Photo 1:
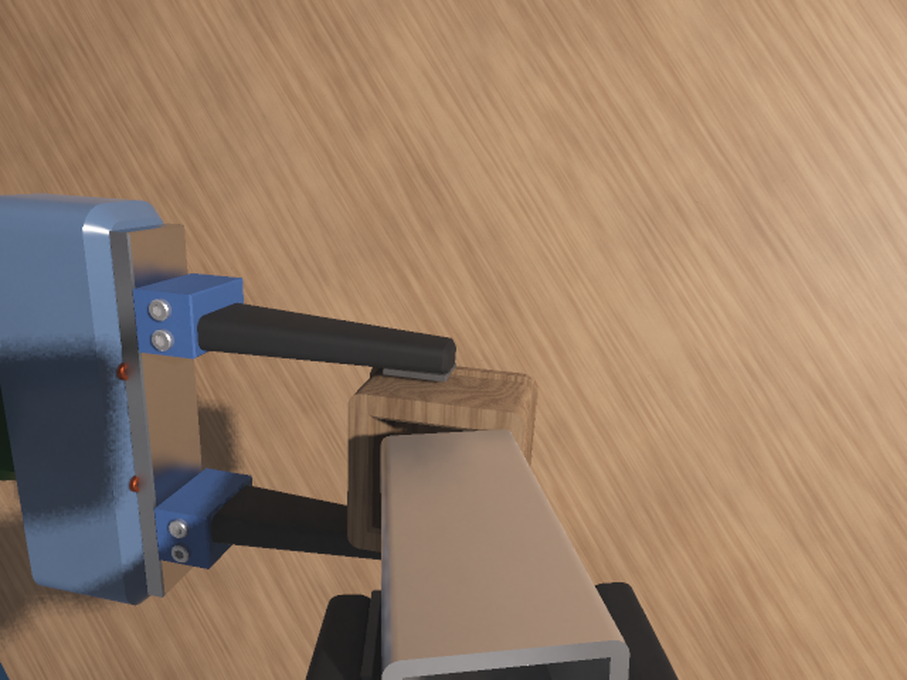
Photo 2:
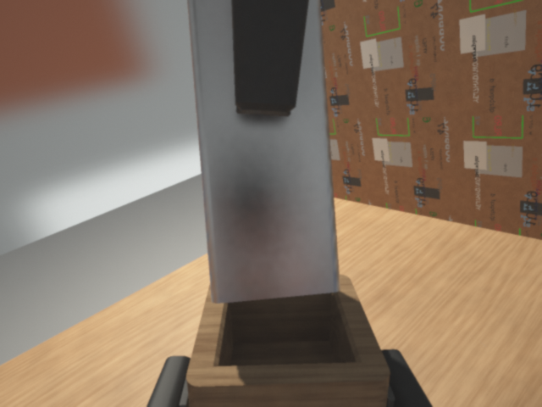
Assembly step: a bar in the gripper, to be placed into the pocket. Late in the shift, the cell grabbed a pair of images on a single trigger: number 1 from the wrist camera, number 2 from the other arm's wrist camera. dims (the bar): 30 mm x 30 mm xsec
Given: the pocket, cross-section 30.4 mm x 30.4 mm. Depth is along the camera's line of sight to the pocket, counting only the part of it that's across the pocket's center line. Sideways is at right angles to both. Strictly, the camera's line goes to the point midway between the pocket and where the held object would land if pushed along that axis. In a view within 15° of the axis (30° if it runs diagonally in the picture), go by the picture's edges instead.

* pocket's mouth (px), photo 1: [431, 484]
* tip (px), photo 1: [448, 493]
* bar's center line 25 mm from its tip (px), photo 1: [462, 555]
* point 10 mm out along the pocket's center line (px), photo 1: [421, 506]
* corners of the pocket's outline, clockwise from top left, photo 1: [372, 419], [497, 435], [488, 548], [370, 529]
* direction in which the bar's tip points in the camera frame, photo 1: [-0.12, -0.23, 0.97]
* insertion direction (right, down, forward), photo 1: [0.19, -0.27, 0.94]
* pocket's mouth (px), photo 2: [283, 318]
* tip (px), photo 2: [272, 282]
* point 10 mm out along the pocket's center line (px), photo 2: [283, 284]
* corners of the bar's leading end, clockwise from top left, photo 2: [219, 275], [317, 266], [342, 291], [210, 304]
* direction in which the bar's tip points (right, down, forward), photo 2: [0.08, 1.00, 0.03]
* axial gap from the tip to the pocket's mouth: 7.3 mm
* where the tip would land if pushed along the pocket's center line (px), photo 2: [272, 305]
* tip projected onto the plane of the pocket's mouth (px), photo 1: [454, 478]
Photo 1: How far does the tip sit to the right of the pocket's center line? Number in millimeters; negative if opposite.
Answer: 4.6
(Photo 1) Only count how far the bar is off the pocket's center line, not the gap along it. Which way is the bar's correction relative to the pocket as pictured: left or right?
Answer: Left
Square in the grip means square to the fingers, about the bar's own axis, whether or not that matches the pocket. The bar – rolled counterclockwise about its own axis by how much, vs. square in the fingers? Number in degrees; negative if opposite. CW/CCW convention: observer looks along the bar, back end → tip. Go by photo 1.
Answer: -1
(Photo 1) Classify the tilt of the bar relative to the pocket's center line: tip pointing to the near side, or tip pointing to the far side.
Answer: far side
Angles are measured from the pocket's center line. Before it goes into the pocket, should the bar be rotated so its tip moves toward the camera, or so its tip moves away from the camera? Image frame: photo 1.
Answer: It should be rotated so its tip moves toward the camera.
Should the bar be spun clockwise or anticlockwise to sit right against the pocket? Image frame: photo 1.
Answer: clockwise
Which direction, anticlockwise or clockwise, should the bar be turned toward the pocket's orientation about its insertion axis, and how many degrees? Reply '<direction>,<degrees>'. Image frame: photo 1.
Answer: clockwise,4
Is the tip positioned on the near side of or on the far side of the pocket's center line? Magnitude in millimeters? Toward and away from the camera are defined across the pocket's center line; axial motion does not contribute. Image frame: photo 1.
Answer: 4.2 mm to the near side
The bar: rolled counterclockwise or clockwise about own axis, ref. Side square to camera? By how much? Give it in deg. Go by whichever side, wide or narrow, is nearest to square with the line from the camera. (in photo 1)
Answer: 11 degrees clockwise
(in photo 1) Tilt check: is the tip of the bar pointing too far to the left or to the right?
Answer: left
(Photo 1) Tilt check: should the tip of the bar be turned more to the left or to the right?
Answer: right
